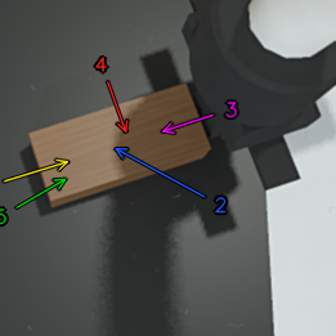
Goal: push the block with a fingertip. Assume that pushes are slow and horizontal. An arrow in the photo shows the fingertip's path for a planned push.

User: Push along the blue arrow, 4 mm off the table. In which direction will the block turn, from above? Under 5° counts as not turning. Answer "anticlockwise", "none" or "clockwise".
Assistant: anticlockwise
